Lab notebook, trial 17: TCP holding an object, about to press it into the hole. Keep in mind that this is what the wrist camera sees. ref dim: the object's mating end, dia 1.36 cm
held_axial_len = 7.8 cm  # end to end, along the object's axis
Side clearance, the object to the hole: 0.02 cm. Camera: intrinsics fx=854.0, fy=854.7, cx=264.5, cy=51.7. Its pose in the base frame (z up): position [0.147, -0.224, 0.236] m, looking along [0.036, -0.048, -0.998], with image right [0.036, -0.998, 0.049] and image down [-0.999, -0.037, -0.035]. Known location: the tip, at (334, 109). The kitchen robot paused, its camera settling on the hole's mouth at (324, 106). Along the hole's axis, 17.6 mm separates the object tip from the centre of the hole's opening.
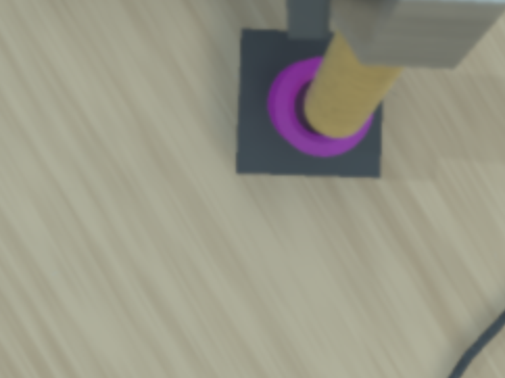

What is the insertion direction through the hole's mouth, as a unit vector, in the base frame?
[0.00, 0.00, -1.00]
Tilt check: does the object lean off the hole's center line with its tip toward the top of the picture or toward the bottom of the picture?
Down
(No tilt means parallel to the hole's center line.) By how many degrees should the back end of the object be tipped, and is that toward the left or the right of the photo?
4°, toward the left.
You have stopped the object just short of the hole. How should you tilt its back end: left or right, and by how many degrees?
Left, 4°
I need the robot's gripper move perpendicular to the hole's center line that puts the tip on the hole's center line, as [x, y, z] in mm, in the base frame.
[0.1, 0.1, 0.0]
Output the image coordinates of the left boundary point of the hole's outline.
(294, 106)
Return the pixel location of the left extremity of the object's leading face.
(311, 108)
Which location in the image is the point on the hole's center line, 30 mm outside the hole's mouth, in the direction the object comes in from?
(342, 111)
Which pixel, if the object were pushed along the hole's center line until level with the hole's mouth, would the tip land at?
(324, 106)
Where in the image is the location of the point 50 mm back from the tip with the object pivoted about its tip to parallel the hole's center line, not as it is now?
(377, 119)
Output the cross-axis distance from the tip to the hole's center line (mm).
0.2 mm
